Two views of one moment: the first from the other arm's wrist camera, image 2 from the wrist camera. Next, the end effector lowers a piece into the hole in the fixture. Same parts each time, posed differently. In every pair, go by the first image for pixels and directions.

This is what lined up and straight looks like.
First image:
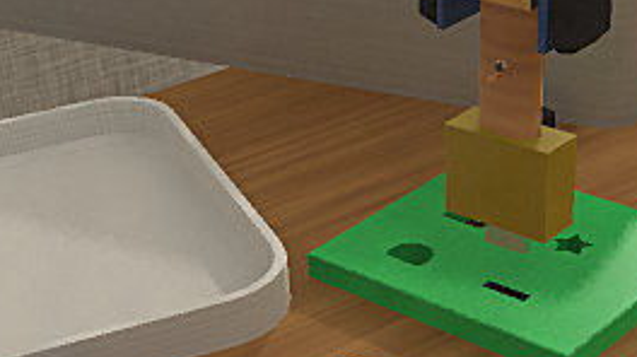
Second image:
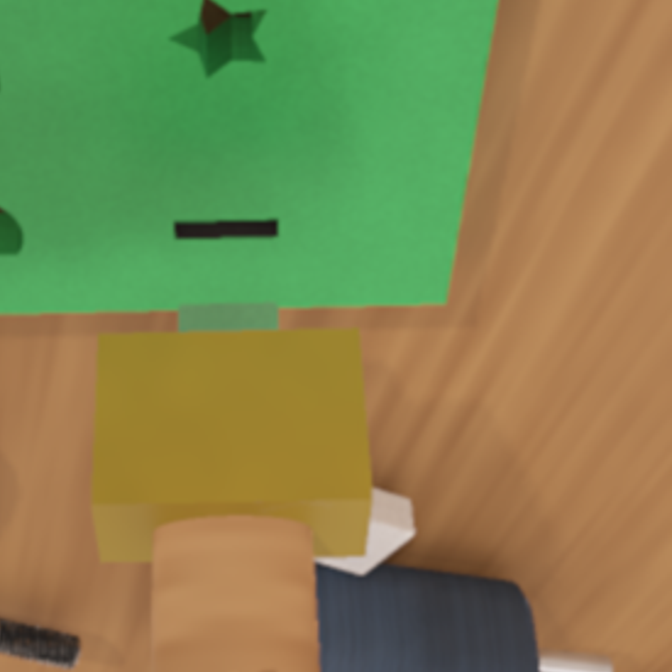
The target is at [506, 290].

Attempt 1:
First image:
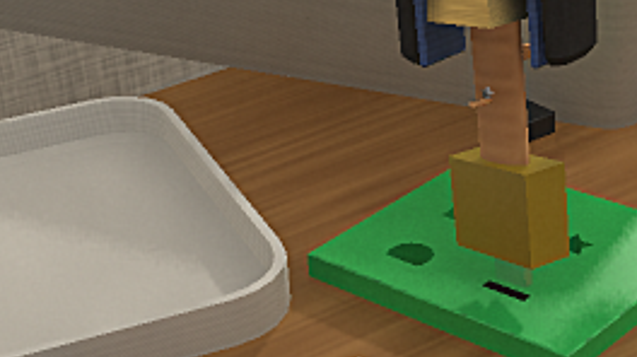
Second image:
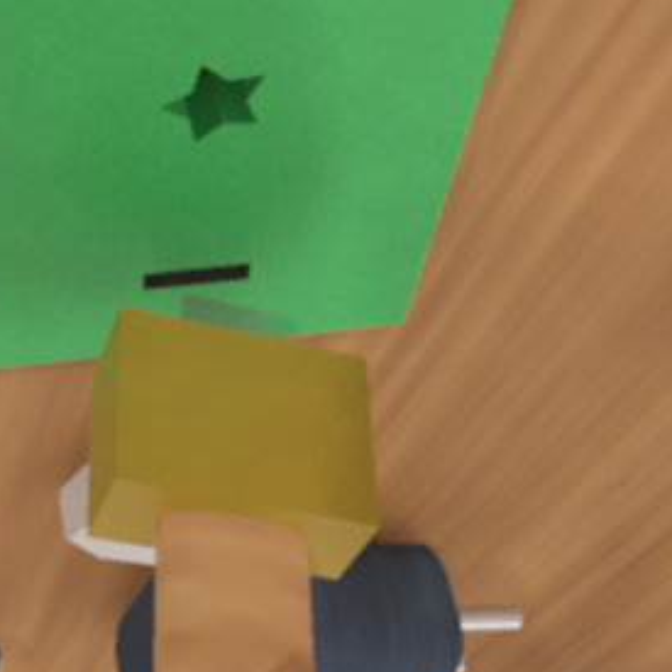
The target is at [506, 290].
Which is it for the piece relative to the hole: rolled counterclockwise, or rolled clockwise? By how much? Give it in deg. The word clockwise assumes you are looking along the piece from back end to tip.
15.0° clockwise
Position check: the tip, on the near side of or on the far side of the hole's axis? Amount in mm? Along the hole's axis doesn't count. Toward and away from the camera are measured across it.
2.3 mm to the near side
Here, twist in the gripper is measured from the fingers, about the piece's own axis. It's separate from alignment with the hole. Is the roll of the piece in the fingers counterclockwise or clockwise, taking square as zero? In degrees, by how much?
20.2° clockwise
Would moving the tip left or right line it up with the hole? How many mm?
1.6 mm left
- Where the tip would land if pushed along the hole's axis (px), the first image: [513, 296]

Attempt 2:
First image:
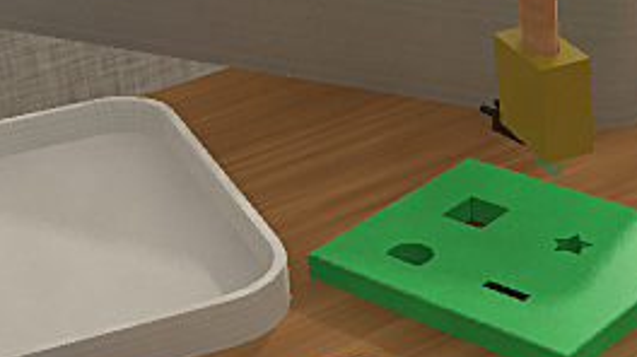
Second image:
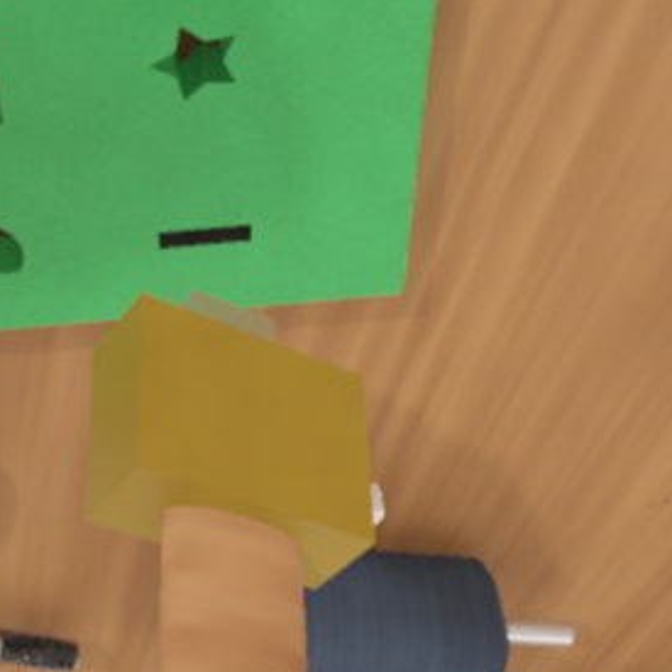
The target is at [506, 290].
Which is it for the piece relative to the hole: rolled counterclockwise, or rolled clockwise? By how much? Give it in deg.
32.3° clockwise
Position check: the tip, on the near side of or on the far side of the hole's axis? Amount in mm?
10.5 mm to the far side
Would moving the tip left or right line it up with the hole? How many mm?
7.9 mm left
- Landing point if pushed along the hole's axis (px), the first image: [543, 266]

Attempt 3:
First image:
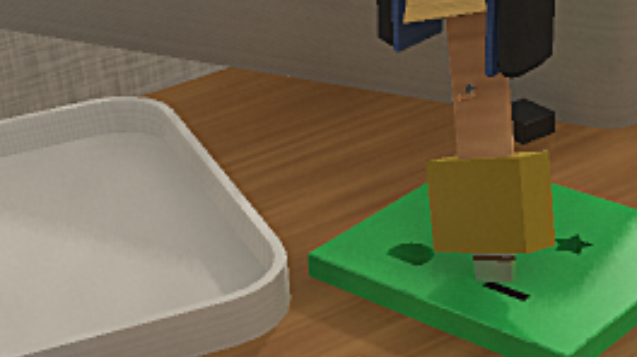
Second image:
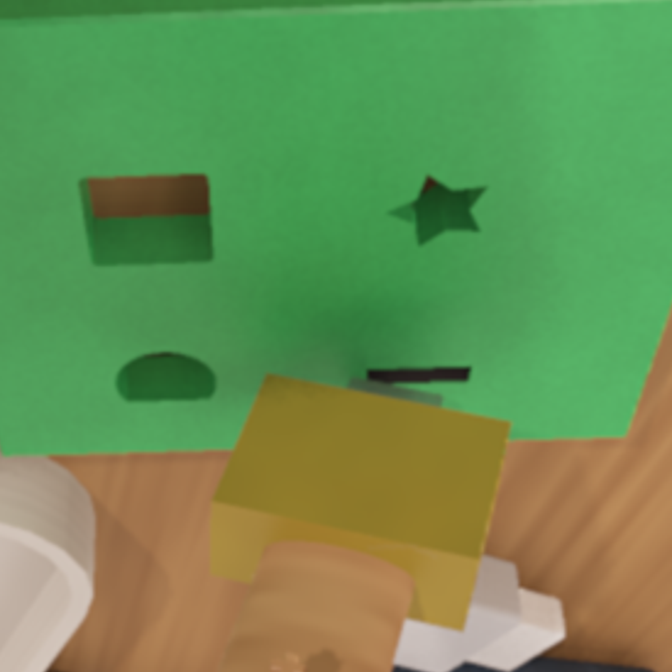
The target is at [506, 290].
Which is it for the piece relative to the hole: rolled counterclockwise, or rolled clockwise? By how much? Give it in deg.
1.0° clockwise
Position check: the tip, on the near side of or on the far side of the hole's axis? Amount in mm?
1.1 mm to the far side
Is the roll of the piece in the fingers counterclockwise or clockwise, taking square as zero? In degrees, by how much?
2.1° clockwise
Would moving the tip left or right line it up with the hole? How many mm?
2.2 mm right
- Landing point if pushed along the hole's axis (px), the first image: [496, 288]
